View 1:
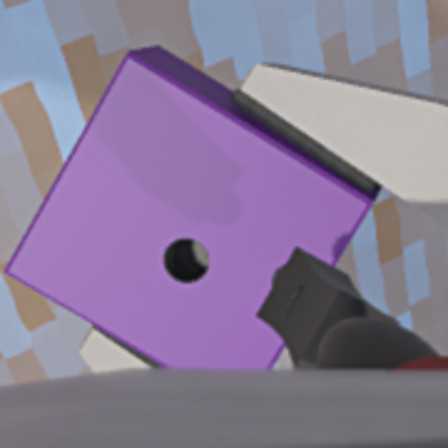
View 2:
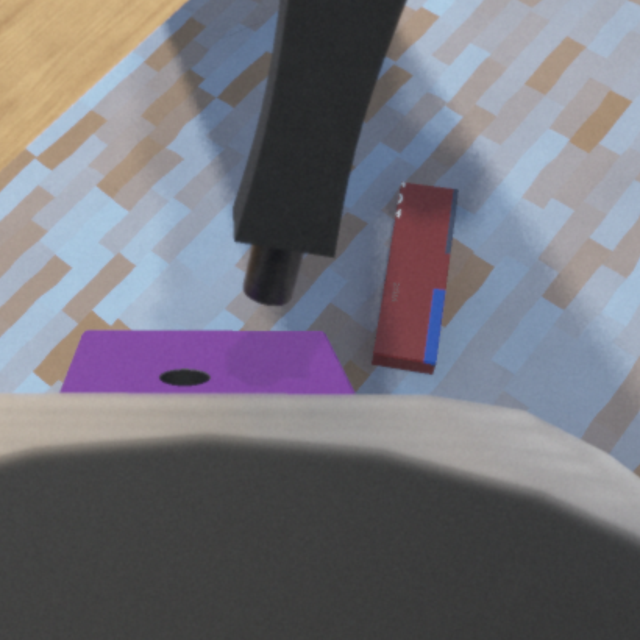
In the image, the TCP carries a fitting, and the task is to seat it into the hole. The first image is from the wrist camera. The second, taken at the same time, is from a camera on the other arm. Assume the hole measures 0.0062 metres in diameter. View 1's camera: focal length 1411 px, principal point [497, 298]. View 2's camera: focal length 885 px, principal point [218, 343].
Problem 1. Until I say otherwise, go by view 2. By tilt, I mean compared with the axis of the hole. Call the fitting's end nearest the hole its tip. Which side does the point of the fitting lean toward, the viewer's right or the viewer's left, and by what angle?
The viewer's left, 10°

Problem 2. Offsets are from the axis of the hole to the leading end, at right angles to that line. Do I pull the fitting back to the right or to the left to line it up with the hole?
left

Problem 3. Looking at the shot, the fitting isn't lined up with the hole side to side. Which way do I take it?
Left

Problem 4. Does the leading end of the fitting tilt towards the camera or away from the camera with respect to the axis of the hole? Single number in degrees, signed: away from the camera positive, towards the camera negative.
16

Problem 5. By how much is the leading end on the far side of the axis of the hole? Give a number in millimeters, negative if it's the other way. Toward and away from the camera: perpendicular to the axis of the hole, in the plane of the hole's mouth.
-13.8

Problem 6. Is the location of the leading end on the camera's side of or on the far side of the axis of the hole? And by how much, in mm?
13.8 mm to the camera's side
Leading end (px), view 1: [291, 282]
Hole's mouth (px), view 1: [186, 260]
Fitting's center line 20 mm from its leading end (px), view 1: [323, 318]
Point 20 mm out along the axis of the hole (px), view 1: [152, 291]
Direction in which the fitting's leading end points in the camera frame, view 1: [-0.32, -0.22, 0.92]
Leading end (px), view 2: [267, 293]
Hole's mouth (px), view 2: [184, 377]
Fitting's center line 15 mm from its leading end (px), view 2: [299, 161]
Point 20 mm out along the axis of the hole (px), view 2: [184, 219]
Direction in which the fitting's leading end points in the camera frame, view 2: [-0.18, 0.82, 0.54]
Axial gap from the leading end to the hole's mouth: 14.6 mm
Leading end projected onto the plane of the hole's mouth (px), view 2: [263, 420]
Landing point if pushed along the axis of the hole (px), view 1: [305, 261]

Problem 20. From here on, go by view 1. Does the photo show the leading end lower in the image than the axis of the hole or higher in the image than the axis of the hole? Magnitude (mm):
0.1 mm lower
